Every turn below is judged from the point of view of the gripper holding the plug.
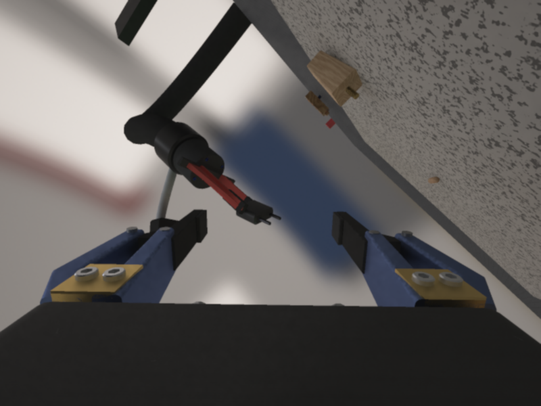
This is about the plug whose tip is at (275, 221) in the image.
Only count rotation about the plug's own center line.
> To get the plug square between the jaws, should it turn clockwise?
No

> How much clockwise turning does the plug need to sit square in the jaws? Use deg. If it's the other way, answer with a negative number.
-29

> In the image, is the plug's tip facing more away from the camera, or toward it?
Toward
